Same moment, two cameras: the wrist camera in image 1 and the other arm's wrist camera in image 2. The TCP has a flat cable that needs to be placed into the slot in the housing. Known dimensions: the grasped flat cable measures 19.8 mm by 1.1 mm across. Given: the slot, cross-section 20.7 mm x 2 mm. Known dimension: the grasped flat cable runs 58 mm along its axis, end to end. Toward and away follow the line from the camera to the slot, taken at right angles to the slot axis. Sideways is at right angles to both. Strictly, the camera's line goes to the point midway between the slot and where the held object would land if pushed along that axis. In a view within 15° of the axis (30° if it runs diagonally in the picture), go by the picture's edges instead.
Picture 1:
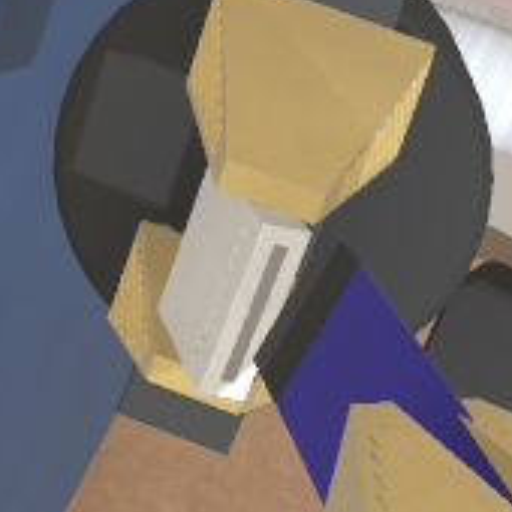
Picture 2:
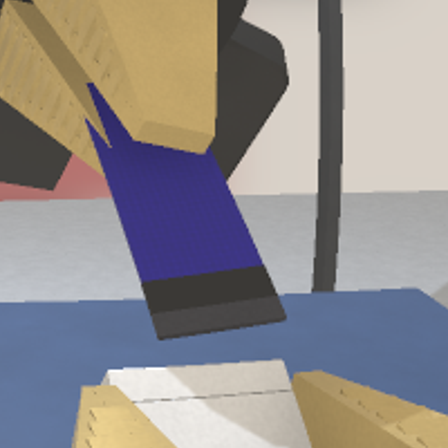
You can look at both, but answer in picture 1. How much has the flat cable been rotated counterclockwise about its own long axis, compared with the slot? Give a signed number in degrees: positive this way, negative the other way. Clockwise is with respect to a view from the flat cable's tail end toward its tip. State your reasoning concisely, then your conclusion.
Across its tip, its midline runs from [256, 360] to [333, 227]
Matched to the slot, that would run from [266, 362] to [322, 223]
So it's rolled about 9° clockwise
Answer: -9
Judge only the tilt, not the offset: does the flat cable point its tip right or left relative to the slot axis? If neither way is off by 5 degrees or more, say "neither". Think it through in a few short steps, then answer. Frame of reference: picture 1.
Tip at [294, 295]
20 mm back along its center line: [346, 382]
If it were straight, that would be at [353, 383]
The difference has a component of 6.1 px left
At about 9.16 px/mm, that's 6.1 / 9.16 = 0.7 mm
Its tail end leans asin(0.7 / 20) = 2° that way, so its tip points right
Answer: neither
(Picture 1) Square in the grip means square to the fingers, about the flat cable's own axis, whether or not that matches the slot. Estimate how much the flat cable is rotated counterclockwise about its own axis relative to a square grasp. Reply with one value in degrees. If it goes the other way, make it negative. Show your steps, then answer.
Across its tip, its midline runs from [256, 360] to [333, 227]
Square in the fingers, that would run from [281, 363] to [307, 222]
So it's rolled about 21° clockwise
Answer: -21
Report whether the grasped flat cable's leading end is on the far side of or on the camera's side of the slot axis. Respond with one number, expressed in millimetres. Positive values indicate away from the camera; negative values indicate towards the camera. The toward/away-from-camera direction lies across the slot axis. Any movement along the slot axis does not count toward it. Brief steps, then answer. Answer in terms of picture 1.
Picture 1: tip at [294, 295], slot at [254, 317]
Picture 2: tip at [224, 328], slot at [189, 377]
Let g be the gap along the axis, d the offset away from picture 1's camera, and s the offset to the right in picture 1
s ≈ 5.7 mm
In picture 1 it looks 0.3 mm out along the axis: 0.58 g + 0.81 d - 0.03 s = 0.3
In picture 2 it looks 5.1 mm out along the axis: 0.88 g + 0.46 d + 0.1 s = 5.1
Solving: g = 7.7 mm, d = -5.0 mm
Answer: -5.0
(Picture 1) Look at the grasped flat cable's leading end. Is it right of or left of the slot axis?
Right
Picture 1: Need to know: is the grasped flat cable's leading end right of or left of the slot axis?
Right
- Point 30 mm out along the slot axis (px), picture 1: [334, 451]
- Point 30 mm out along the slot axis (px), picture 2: [139, 211]
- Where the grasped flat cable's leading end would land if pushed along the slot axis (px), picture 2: [238, 374]
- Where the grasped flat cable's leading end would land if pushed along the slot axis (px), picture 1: [274, 266]
